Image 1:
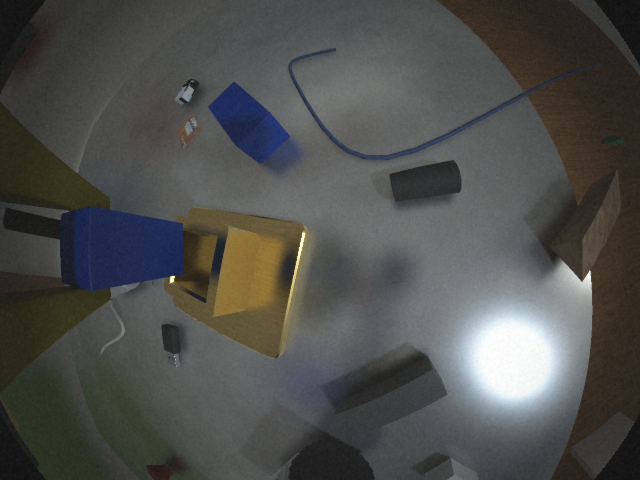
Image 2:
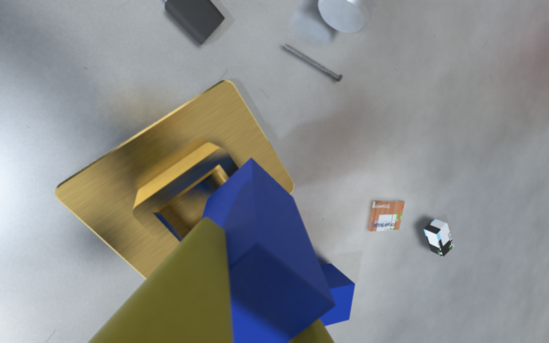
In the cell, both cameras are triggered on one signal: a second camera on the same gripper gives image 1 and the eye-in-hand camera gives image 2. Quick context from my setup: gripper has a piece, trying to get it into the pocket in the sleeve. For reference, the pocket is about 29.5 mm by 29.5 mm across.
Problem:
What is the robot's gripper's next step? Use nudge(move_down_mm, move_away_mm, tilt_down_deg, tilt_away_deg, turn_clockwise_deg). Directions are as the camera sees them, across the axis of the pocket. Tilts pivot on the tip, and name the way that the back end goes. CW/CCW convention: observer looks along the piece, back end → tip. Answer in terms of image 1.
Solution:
nudge(5.6, -18.1, -5, 19, 13)
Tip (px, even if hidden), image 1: (164, 248)
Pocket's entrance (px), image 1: (190, 262)
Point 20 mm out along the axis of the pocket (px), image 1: (158, 259)
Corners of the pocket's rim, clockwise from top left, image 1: (180, 229), (214, 239), (204, 299), (171, 281)
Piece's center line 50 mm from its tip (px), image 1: (91, 248)
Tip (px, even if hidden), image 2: (251, 197)
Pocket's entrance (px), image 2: (210, 216)
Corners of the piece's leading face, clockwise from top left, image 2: (209, 198), (251, 158), (291, 196), (251, 232)
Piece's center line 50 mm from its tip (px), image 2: (255, 281)
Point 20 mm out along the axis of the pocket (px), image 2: (219, 234)
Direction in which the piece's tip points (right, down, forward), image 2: [-0.11, -0.35, 0.93]
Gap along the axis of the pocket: 5.5 mm
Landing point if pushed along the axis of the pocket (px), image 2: (247, 194)
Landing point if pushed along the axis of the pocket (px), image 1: (172, 249)
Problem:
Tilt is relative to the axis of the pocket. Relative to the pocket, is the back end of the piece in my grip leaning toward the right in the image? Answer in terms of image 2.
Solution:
No
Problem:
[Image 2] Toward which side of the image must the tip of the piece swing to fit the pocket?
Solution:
Left
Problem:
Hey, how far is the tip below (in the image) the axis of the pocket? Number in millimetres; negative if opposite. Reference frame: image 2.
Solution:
-7.9
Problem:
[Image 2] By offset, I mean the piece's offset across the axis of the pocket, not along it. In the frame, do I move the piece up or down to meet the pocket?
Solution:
down
